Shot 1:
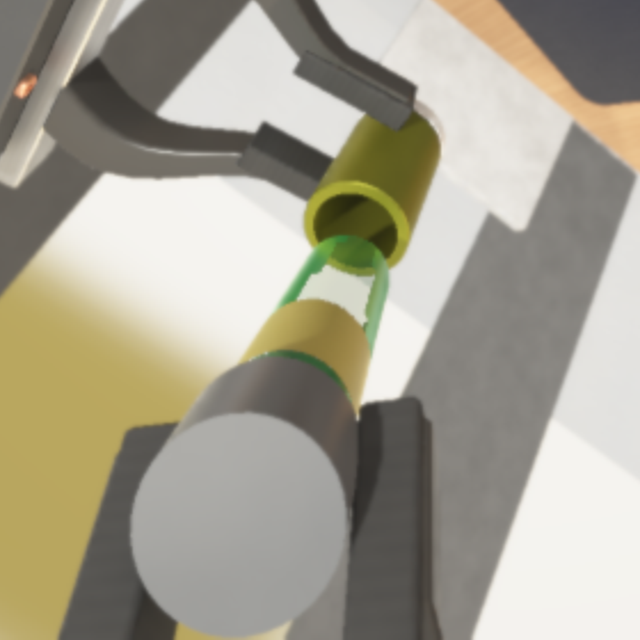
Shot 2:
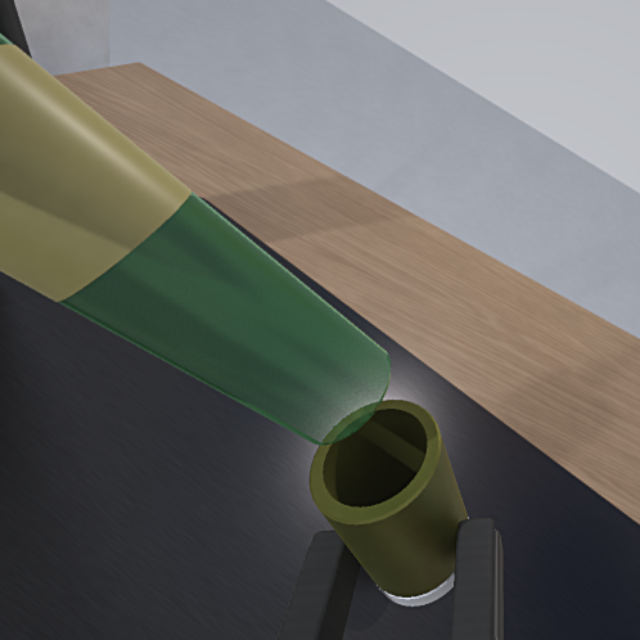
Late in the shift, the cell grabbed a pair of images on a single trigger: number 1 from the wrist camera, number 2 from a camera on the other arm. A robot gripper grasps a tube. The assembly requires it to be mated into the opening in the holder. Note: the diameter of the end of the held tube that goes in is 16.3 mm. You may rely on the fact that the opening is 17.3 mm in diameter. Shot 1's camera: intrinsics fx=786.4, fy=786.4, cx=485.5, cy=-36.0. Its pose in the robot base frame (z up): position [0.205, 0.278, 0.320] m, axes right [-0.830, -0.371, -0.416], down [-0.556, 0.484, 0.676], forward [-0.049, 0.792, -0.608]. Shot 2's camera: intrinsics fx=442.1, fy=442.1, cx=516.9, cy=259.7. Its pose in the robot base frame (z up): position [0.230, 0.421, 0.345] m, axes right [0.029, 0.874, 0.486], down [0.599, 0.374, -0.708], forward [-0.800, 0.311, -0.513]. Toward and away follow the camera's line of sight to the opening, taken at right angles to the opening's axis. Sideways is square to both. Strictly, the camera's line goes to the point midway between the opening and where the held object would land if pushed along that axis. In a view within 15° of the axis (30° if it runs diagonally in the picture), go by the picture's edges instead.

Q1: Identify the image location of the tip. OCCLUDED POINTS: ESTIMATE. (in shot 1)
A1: [345, 279]

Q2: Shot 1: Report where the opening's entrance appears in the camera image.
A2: [355, 231]

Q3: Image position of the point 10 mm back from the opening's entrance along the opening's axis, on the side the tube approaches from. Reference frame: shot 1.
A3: [339, 264]

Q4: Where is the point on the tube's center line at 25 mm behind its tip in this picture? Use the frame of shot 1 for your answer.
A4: [322, 332]

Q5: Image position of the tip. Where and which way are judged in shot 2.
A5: [352, 395]

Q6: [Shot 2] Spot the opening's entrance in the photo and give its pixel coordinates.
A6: [376, 453]

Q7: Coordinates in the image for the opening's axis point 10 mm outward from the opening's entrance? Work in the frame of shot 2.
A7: [358, 418]

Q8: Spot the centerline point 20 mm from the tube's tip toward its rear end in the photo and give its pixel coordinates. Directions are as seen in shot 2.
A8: [243, 320]

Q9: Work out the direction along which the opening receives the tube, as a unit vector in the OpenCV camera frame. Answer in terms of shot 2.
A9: [0.08, 0.80, 0.60]

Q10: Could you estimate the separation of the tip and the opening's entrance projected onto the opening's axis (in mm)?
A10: 13 mm

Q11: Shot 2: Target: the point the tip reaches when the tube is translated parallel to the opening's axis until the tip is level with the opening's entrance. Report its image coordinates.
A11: [375, 441]

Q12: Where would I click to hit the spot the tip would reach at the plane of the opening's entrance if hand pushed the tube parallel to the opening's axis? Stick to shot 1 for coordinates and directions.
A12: [365, 234]

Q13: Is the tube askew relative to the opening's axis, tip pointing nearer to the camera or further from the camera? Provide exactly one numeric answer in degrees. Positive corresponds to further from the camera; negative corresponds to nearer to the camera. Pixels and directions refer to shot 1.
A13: 24.2
